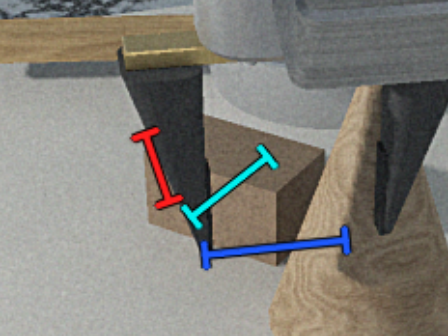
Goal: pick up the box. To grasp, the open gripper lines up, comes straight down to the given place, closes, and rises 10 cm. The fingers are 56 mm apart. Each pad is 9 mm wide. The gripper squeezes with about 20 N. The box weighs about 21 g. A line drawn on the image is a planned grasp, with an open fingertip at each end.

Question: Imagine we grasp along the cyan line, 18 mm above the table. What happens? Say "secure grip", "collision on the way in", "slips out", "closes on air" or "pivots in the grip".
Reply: secure grip
